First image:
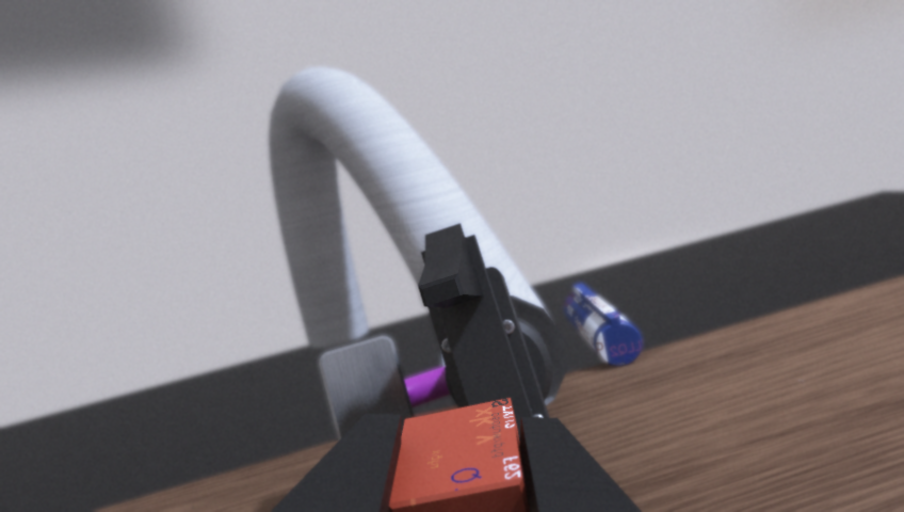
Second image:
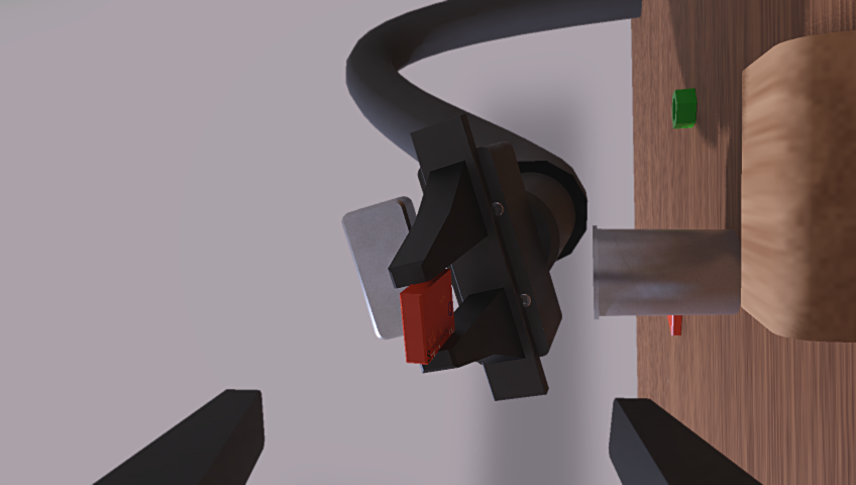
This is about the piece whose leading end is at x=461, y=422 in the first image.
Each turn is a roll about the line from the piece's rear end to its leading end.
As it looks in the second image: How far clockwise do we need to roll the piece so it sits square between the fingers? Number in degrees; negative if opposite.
-14
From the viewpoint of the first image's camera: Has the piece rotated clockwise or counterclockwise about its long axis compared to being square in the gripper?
Counterclockwise
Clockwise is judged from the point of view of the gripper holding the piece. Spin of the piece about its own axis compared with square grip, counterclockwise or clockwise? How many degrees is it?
14° counterclockwise
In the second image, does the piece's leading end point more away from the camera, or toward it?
Toward
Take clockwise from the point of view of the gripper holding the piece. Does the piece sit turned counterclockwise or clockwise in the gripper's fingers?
Counterclockwise
